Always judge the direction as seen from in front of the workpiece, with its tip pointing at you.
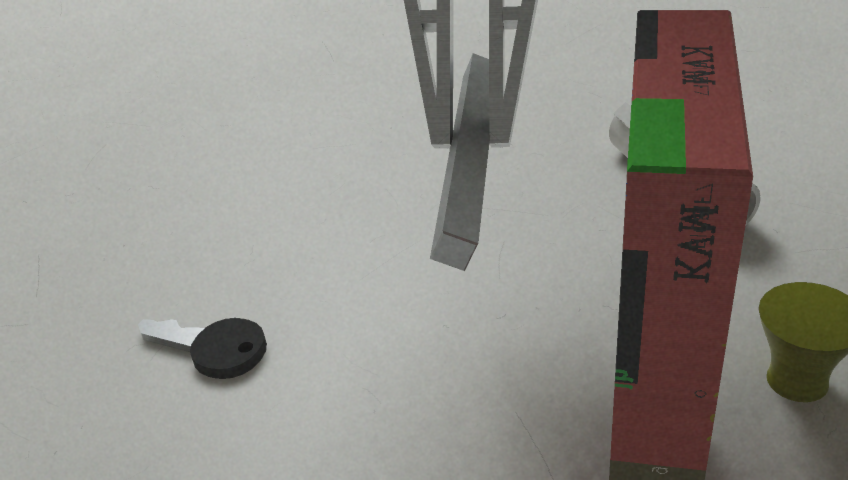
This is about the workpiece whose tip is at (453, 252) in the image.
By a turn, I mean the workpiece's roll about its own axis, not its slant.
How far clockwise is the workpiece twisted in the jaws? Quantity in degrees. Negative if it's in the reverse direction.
24
